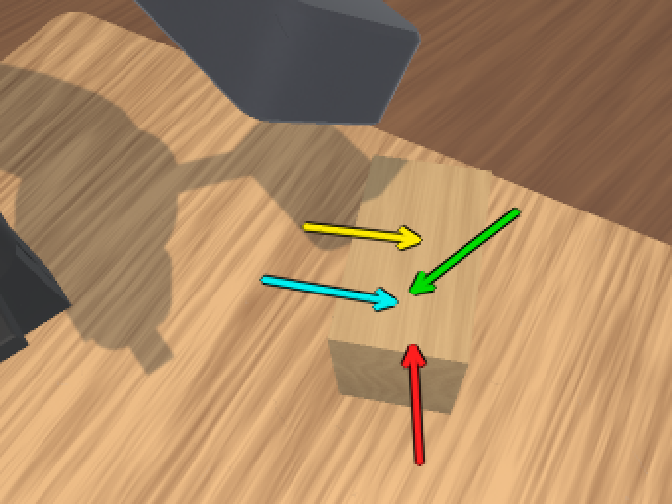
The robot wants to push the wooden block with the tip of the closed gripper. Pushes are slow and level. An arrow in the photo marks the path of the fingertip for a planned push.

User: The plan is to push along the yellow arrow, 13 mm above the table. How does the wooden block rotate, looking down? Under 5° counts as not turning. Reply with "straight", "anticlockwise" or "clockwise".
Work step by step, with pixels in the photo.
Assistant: The push goes from (306, 227) to (417, 240).
In the photo, it goes mostly right.
The center of mass is at (412, 287). Projected to the push's height, it's at (410, 305).
The push's line passes above the center of mass.
Pushing right, above the center of mass, turns it clockwise.
Answer: clockwise
